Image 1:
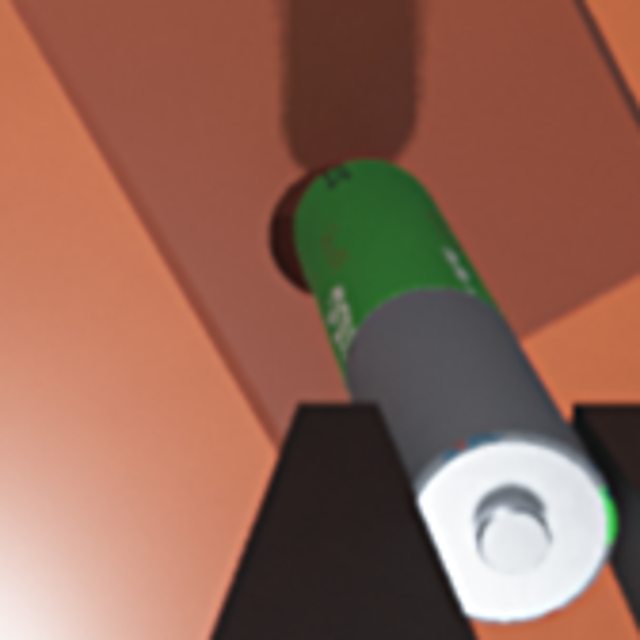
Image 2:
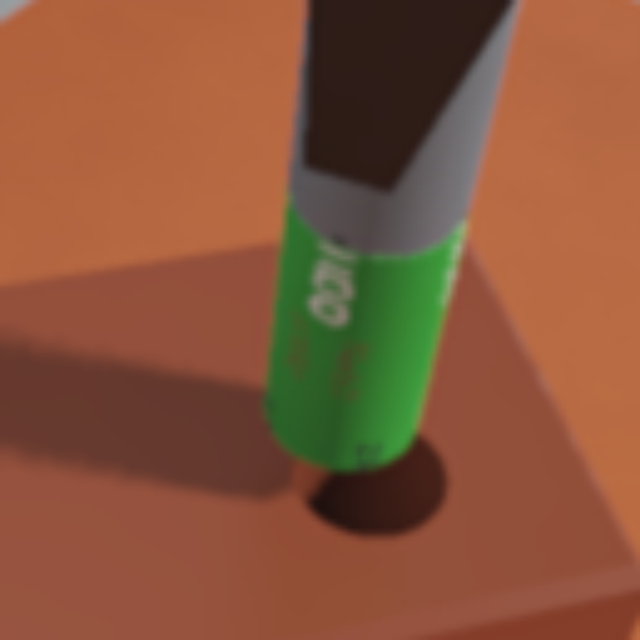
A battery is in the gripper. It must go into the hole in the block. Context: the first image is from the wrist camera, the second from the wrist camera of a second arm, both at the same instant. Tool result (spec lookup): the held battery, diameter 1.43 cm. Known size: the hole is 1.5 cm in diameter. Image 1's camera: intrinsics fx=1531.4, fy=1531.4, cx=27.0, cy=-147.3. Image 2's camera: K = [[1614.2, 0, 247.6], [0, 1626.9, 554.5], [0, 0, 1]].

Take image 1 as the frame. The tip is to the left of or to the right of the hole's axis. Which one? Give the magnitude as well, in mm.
Right, 1 mm

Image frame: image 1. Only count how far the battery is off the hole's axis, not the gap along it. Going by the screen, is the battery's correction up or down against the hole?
The correction is down on the screen.

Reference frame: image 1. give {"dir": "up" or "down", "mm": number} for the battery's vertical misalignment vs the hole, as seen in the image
{"dir": "up", "mm": 4}

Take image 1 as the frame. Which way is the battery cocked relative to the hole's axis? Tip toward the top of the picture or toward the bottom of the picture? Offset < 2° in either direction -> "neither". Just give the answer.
neither

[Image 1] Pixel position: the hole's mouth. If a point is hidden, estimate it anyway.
(339,232)

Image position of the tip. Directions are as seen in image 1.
(365,226)

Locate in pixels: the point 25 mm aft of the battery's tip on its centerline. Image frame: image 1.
(423,349)

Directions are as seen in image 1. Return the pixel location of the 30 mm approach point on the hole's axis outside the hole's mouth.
(431,375)

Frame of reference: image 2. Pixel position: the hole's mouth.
(370,475)

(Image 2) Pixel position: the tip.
(340,408)

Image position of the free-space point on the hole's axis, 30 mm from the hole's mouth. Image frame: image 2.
(418,237)

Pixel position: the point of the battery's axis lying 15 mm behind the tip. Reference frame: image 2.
(359,301)

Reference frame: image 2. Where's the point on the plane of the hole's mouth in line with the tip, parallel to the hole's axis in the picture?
(331,462)

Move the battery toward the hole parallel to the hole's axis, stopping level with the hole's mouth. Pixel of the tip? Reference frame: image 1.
(345,197)
